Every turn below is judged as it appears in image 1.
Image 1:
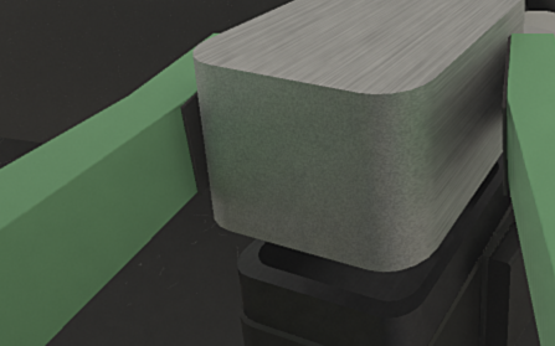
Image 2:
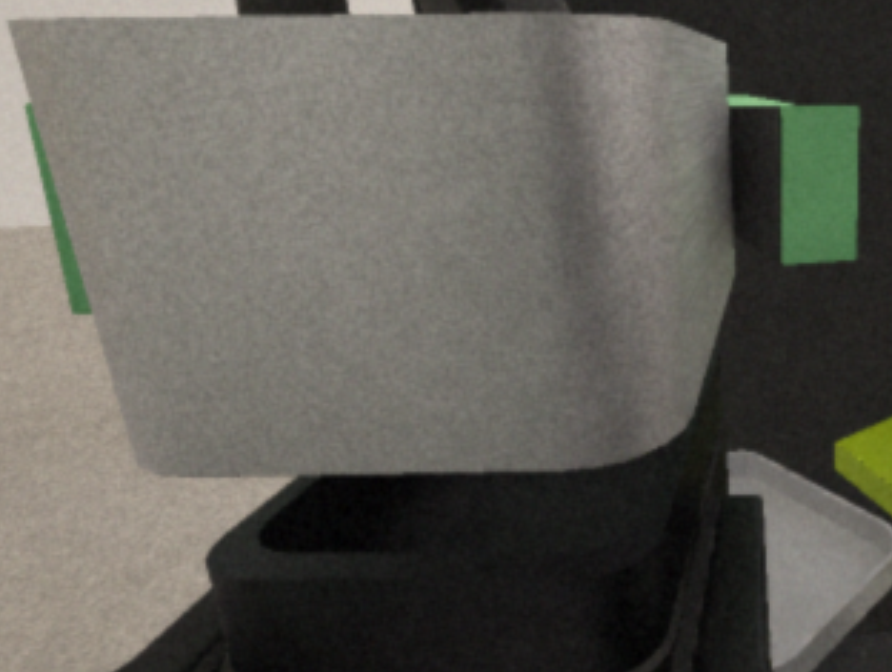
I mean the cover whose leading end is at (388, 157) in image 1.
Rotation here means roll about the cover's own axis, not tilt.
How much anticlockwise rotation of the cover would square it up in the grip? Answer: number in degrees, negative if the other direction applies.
18
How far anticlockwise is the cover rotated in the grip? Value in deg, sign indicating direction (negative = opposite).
-18
